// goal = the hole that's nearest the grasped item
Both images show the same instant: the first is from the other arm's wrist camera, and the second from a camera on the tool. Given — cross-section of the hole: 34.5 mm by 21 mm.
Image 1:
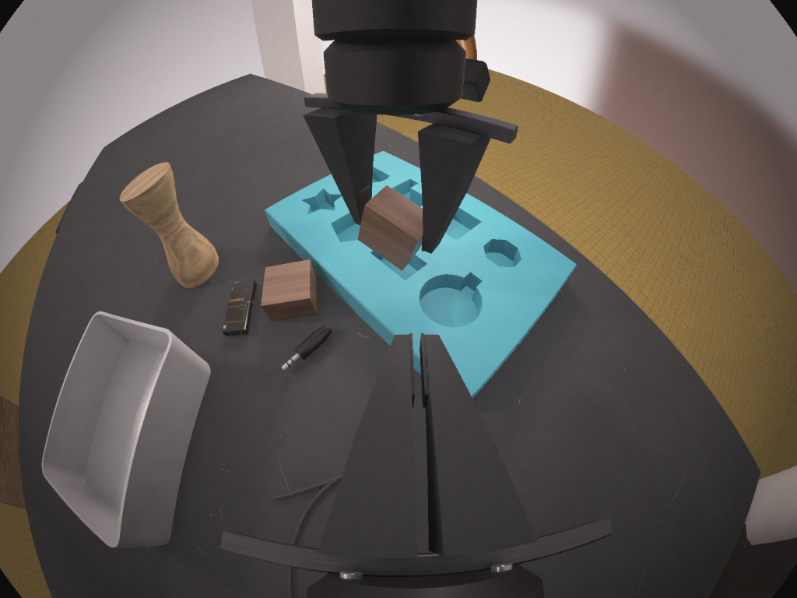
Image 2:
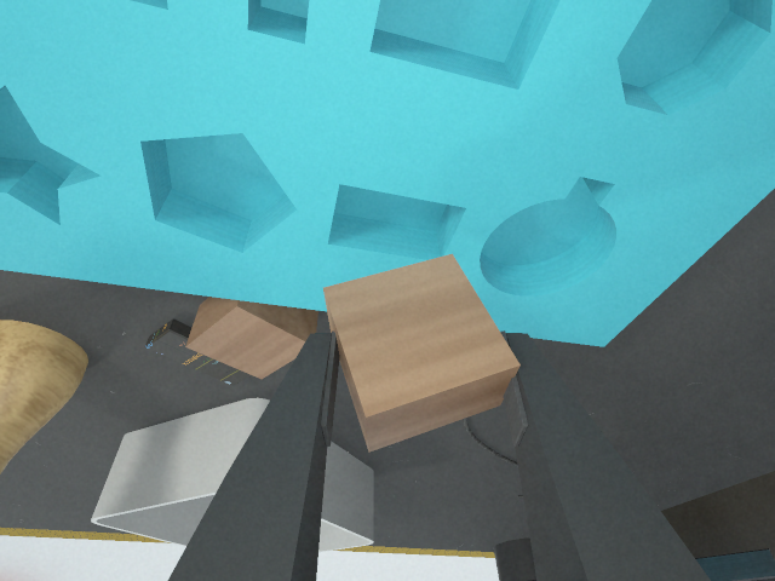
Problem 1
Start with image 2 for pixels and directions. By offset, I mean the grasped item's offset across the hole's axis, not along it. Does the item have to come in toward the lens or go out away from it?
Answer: in
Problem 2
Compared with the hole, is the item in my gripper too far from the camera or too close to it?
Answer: It's too far from the camera.
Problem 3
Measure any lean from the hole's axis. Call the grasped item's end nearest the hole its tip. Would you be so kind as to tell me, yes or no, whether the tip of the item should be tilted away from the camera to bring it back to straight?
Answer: Yes
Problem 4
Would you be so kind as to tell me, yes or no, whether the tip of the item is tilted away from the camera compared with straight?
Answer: No
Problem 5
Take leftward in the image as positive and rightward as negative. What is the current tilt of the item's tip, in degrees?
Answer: 17.6°
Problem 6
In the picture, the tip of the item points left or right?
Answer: left
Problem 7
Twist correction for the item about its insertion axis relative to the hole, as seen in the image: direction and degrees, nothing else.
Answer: clockwise 14.3°
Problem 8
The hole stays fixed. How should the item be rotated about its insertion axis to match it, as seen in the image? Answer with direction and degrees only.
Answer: clockwise 14.3 degrees
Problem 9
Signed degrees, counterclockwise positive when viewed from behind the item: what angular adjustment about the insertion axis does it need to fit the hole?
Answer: -14.3
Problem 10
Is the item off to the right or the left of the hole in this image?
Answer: The left
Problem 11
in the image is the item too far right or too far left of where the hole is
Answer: too far left
